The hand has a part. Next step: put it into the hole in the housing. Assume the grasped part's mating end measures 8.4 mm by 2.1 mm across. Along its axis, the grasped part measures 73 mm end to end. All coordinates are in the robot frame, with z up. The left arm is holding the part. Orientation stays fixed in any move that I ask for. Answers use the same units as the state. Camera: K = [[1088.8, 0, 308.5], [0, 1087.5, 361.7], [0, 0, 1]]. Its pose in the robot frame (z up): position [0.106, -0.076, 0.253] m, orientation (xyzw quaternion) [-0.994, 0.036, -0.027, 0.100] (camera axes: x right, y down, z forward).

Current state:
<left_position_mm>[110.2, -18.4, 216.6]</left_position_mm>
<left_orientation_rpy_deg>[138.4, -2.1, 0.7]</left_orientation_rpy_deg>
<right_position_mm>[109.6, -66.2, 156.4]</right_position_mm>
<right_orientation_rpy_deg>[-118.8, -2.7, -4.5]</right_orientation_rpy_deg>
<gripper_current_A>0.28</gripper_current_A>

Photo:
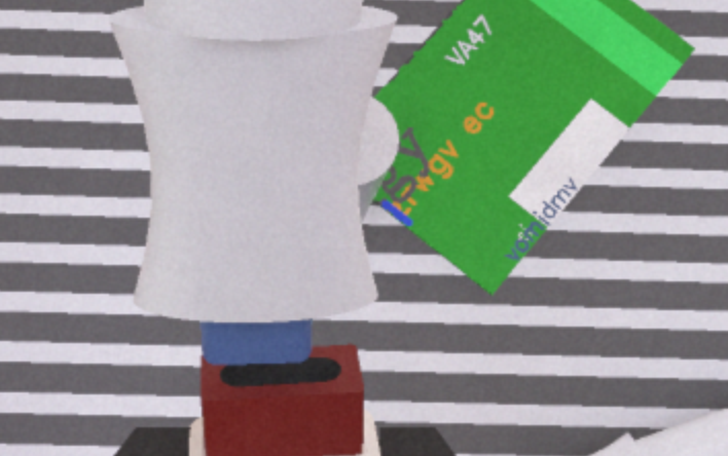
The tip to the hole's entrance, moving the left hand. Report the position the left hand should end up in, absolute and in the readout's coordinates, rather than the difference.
[112.0, -19.5, 215.3]
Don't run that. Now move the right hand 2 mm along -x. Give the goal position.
[107.6, -66.2, 156.4]
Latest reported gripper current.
0.28 A
